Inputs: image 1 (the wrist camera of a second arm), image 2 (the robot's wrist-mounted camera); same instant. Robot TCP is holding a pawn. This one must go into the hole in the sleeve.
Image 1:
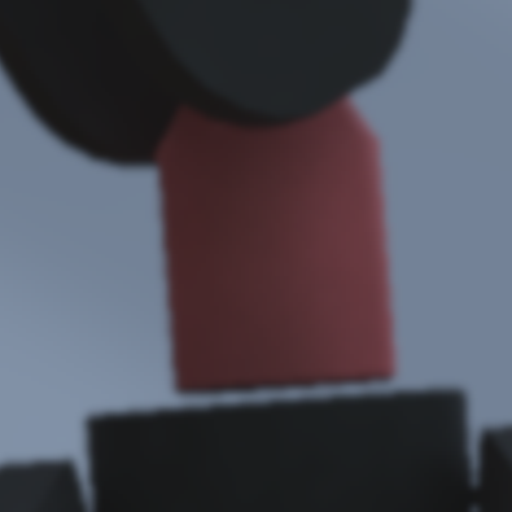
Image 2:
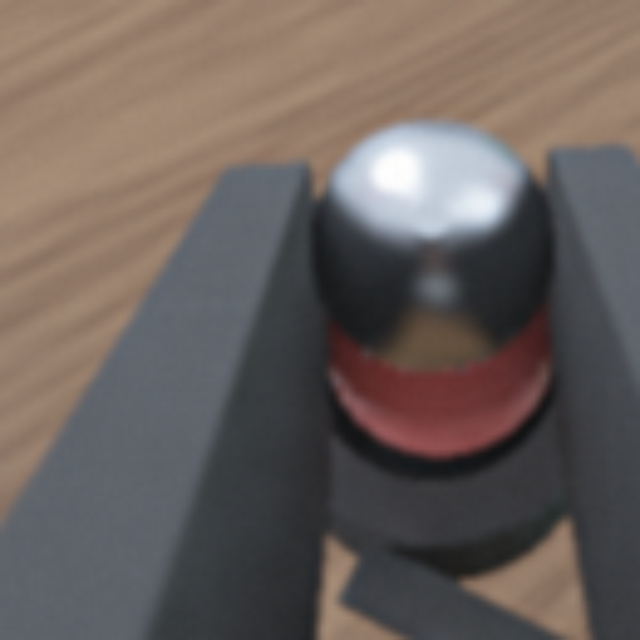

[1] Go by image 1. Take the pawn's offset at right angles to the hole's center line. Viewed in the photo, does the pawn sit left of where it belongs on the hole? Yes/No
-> No
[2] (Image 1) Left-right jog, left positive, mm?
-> 0.8 mm
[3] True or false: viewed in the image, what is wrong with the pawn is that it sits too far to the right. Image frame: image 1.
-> True
